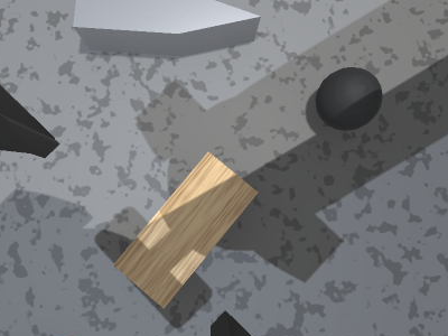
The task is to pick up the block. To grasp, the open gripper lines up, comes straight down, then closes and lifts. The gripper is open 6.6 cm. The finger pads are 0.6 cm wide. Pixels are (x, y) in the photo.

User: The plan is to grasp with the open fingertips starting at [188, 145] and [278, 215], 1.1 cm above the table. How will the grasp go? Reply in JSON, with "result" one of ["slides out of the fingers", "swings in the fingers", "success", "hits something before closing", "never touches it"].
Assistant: {"result": "success"}
